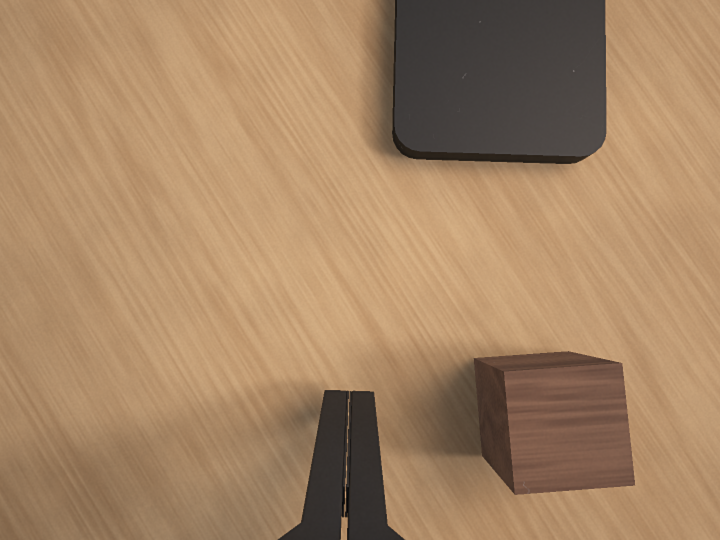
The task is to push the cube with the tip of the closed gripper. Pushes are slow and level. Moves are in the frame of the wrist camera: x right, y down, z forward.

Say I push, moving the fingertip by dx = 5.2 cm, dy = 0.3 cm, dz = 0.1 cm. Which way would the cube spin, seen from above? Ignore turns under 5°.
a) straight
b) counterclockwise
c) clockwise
a

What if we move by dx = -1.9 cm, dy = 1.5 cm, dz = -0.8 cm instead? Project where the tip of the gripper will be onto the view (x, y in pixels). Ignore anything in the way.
(288, 459)
